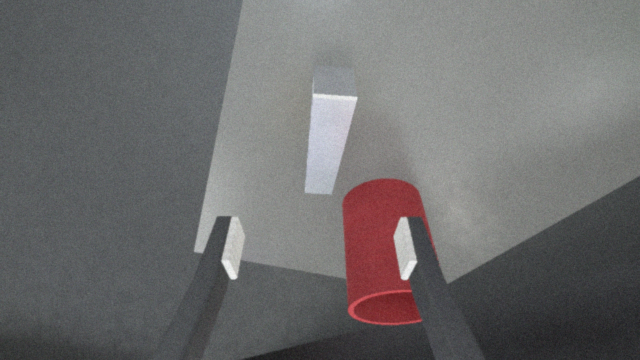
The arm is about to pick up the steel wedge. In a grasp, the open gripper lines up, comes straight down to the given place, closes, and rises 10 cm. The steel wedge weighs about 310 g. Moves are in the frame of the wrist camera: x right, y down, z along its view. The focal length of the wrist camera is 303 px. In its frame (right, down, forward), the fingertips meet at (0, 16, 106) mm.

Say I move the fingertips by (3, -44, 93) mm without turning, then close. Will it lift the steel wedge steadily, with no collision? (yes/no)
yes

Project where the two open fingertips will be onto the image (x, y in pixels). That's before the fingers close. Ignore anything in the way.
(283, 137) and (365, 138)

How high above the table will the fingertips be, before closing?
8 mm
